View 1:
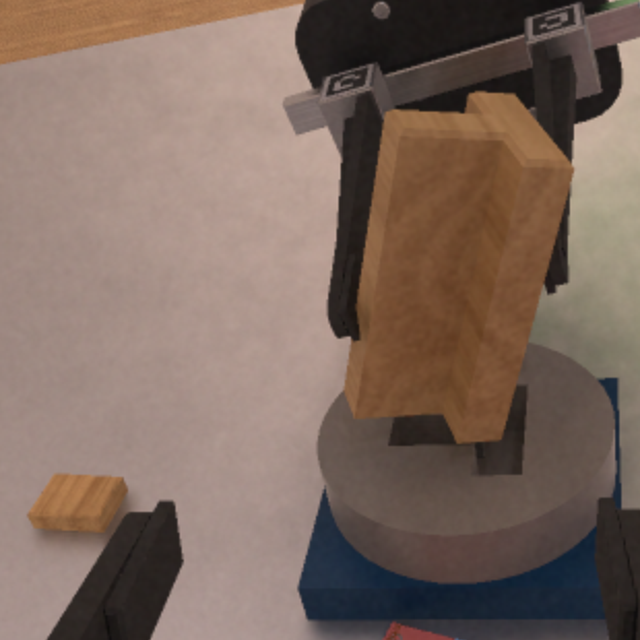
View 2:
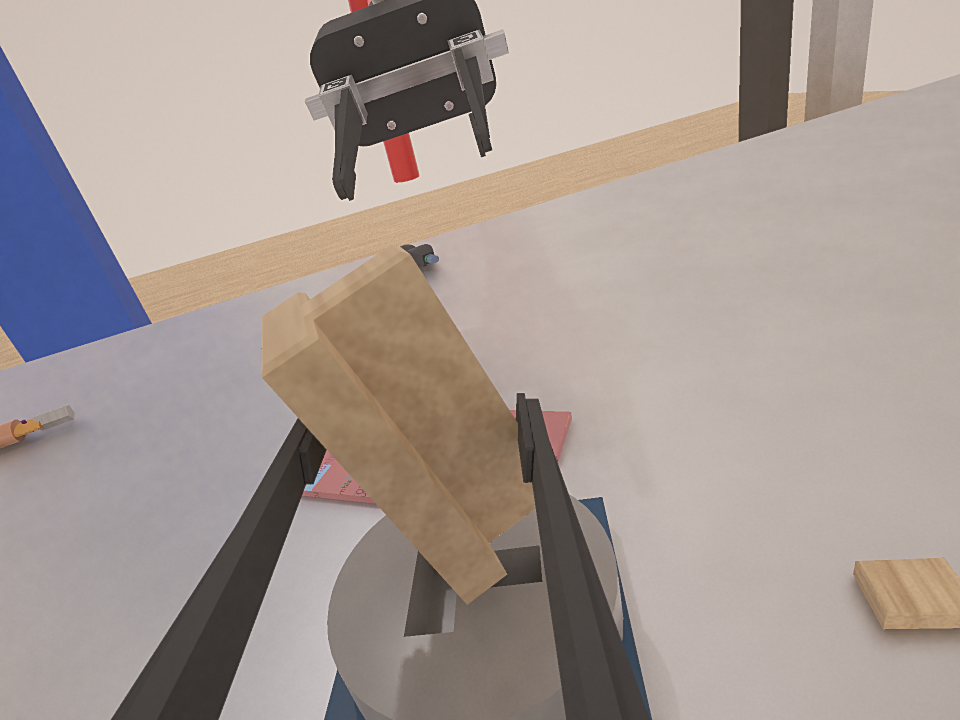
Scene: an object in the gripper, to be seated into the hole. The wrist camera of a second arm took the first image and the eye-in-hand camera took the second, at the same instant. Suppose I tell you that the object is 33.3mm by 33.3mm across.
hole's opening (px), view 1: [457, 429]
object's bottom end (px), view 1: [414, 404]
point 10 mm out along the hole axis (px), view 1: [453, 399]
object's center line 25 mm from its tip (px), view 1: [431, 319]
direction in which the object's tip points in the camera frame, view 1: [-0.20, 0.76, 0.61]
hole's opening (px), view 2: [476, 570]
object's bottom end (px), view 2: [501, 520]
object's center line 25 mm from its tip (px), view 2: [453, 456]
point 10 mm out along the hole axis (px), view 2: [468, 543]
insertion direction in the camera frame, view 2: [0.20, 0.86, 0.48]
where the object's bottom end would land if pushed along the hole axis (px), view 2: [509, 553]
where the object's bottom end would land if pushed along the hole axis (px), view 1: [421, 441]

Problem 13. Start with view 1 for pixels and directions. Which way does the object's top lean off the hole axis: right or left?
right

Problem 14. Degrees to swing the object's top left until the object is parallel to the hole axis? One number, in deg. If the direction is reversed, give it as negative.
17

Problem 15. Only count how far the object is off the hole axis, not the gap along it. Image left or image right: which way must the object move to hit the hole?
Image right

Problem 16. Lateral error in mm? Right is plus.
-9.7 mm

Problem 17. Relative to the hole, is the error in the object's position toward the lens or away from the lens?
Toward the lens

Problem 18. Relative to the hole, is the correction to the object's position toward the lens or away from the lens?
Away from the lens

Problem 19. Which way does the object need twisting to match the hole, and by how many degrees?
Clockwise, 24°

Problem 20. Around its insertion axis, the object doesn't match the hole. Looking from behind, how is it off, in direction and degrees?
Counter-clockwise by 24°
